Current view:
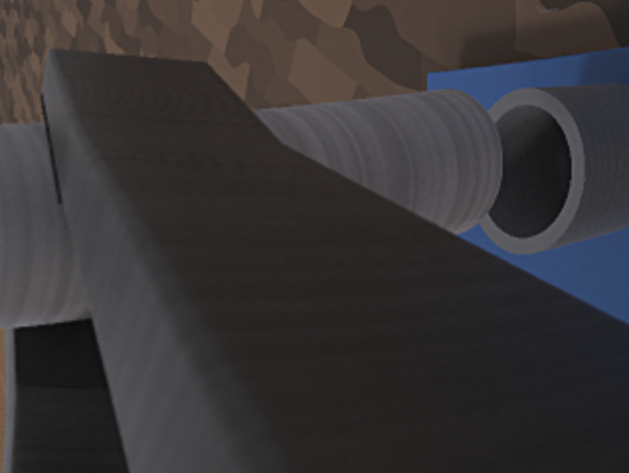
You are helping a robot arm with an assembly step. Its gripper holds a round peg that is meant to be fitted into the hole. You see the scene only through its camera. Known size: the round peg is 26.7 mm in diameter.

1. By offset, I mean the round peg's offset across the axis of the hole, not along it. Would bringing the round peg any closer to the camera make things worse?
Yes
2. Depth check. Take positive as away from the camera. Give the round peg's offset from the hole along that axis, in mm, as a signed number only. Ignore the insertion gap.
-3.2
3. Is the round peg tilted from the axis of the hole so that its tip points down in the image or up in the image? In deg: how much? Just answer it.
Up, 5°
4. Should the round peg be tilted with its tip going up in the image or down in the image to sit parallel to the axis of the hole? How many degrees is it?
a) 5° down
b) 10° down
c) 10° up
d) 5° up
a
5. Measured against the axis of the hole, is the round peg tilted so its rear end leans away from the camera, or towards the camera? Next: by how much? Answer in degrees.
Towards, 7°
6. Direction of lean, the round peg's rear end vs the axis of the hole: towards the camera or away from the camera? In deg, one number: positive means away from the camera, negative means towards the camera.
-7
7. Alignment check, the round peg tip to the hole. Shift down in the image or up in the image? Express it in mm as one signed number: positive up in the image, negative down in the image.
-3.6
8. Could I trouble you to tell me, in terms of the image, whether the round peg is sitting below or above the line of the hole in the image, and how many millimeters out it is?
Above, 3.6 mm
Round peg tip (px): [446, 162]
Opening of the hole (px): [523, 171]
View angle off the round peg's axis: 40°
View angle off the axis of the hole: 41°
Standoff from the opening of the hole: 26.1 mm
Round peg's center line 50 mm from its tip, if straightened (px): [207, 175]
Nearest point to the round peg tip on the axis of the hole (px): [435, 182]
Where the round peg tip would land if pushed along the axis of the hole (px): [533, 152]
